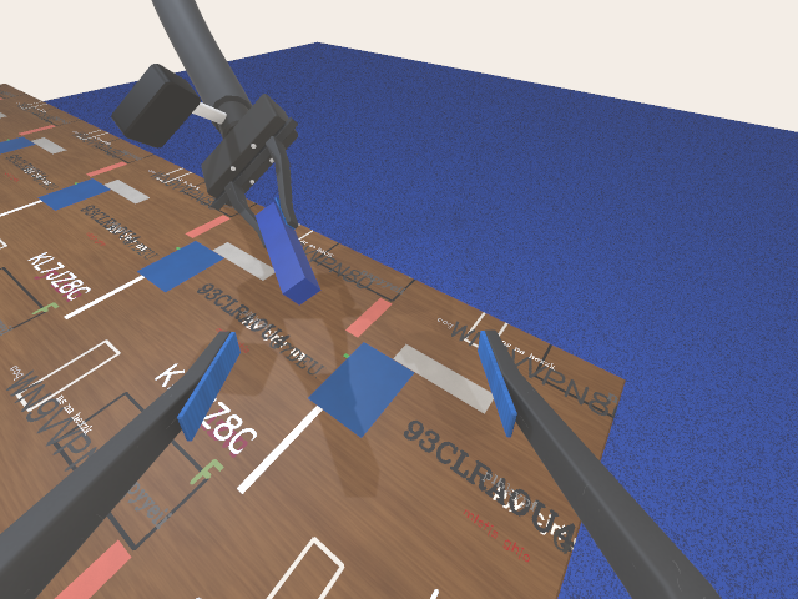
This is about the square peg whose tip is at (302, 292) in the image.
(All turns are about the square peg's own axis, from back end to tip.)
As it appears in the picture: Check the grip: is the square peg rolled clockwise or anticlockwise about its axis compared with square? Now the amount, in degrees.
Clockwise, 10 degrees
